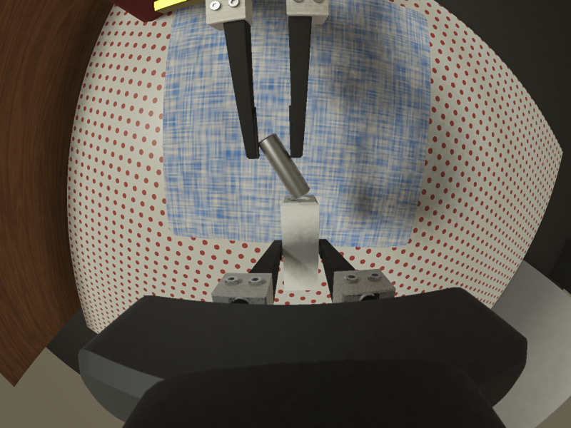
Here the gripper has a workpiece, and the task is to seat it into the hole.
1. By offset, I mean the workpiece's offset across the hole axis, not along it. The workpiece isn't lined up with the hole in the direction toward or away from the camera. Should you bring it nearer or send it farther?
Farther
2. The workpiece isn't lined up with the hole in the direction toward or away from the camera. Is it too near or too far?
Too near
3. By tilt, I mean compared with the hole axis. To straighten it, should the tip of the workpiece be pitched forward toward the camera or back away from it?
The tip should be pitched forward toward the camera.
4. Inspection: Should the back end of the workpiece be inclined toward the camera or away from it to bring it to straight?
The back end should be inclined 7° away from the camera.
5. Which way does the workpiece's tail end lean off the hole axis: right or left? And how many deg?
29° left
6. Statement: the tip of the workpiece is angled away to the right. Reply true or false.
true
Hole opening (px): [299, 198]
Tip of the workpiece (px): [301, 194]
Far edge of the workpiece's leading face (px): [301, 192]
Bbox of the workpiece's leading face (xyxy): [294, 189, 309, 199]
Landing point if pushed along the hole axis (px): [302, 203]
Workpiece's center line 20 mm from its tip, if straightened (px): [300, 156]
